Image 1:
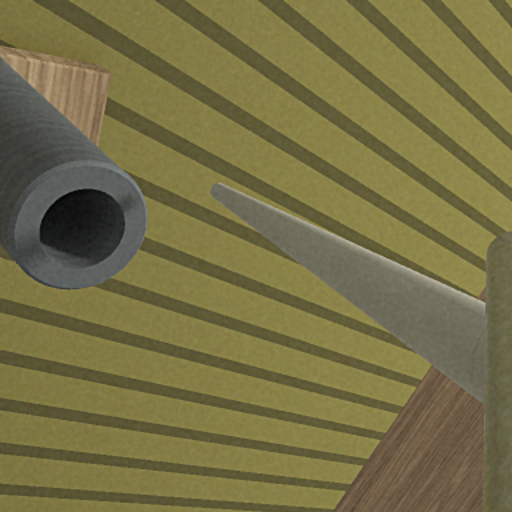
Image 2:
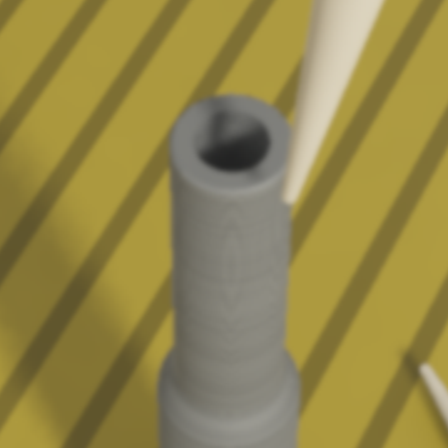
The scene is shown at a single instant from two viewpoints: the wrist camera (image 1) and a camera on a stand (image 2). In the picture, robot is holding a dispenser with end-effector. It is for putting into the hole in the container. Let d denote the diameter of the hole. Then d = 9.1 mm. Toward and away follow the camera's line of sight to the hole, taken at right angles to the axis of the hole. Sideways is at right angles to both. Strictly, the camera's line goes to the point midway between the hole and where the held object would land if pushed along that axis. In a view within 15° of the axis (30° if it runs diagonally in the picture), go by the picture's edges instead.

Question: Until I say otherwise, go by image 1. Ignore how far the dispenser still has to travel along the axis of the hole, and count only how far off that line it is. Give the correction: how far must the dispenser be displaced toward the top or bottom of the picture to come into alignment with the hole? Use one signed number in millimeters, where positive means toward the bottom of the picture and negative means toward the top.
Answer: +12.6 mm
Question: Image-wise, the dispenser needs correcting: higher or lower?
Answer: Lower
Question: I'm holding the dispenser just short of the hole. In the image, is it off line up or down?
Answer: up
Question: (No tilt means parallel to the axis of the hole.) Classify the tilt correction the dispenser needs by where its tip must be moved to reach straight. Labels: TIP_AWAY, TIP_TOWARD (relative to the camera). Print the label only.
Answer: TIP_TOWARD
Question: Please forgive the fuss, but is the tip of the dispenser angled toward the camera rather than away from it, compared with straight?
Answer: No
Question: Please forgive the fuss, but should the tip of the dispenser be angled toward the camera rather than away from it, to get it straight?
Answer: Yes
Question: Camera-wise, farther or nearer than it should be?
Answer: Farther
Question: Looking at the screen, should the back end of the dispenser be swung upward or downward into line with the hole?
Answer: downward
